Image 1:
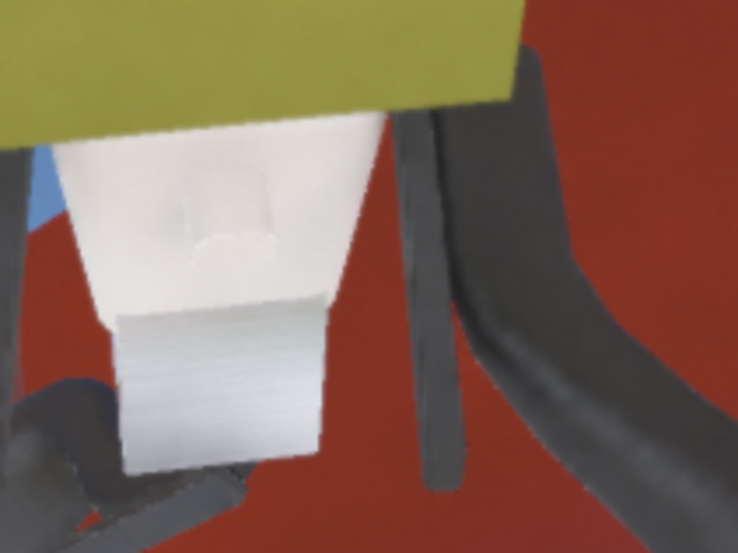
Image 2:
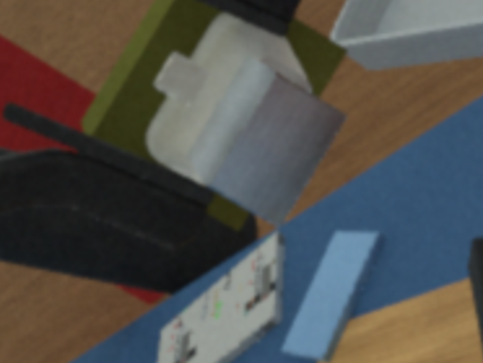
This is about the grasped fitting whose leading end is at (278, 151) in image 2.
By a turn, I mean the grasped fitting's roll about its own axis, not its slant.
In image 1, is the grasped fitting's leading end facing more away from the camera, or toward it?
away

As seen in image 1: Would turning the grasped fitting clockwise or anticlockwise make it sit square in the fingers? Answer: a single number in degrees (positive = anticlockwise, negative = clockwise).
-7

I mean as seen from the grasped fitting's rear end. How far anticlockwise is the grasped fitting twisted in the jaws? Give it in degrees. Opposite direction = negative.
7

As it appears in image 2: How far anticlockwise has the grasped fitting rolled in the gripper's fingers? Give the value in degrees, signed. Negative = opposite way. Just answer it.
-7

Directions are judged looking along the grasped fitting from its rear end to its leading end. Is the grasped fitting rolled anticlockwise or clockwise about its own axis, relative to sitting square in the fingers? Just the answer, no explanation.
anticlockwise
